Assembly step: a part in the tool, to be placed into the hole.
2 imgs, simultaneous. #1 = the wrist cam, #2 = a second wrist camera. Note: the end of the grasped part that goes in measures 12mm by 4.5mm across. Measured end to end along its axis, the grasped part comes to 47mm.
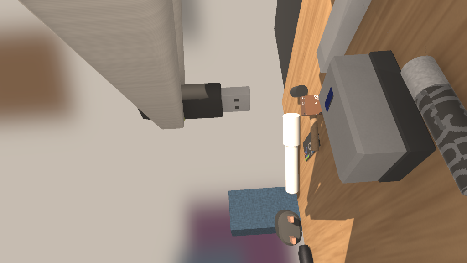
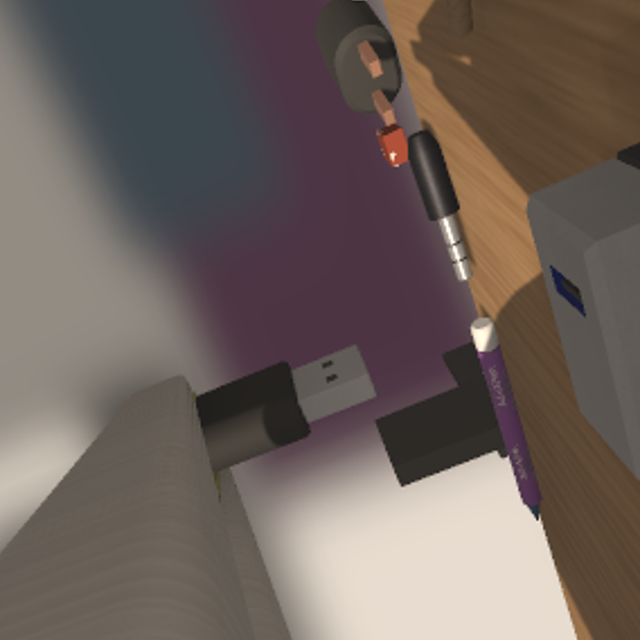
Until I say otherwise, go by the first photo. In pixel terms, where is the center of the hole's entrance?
(328, 100)

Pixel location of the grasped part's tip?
(249, 98)

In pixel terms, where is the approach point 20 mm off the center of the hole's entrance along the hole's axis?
(282, 103)

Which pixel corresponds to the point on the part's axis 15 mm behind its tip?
(214, 100)

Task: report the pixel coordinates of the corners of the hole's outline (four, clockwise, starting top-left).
(331, 86), (333, 96), (326, 113), (324, 103)

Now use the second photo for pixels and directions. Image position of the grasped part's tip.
(366, 369)

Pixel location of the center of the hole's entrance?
(567, 290)

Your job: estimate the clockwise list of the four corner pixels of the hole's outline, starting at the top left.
(549, 263), (579, 289), (586, 318), (556, 291)

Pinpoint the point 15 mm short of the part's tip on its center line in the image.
(281, 402)

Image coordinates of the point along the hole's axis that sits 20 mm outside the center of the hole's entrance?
(448, 339)

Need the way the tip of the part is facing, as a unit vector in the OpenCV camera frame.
[0.92, -0.36, -0.17]

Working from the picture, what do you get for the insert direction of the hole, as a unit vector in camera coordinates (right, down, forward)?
[0.91, -0.37, -0.18]

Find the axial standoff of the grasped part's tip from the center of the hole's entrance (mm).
34.2

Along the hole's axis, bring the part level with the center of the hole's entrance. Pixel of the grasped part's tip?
(570, 284)

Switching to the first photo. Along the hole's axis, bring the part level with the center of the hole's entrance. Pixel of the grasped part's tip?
(329, 93)

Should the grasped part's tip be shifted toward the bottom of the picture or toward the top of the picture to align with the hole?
down

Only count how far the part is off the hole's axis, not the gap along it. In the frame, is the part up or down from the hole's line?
It's up from the line in the frame.

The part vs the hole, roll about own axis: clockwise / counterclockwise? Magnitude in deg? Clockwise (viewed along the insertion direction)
0°

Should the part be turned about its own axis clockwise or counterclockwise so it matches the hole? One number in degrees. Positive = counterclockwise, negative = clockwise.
0

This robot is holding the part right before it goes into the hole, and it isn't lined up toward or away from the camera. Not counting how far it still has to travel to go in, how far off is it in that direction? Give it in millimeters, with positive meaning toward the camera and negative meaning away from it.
+0.9 mm
